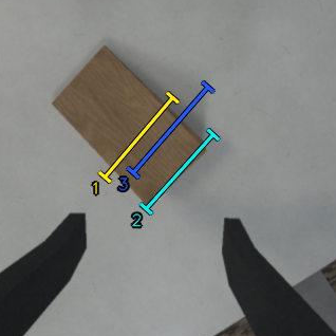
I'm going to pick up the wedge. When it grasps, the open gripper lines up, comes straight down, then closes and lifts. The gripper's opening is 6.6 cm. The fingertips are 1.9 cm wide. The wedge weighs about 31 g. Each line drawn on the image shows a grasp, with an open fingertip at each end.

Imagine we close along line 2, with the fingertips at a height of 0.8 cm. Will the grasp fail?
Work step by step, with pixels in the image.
Open fingertips: (146, 208) and (213, 134)
Way in: clear.
The fingers overlap it by 1.3 cm from their tips.
Width at the pads: 4.9 cm
Once gripped, the pads press on it head-on.
Weight: about 31 g
Center of mass: (140, 136), 3.0 cm horizontally from the middle of where it's gripped
The pads can hold that.
Answer: No.
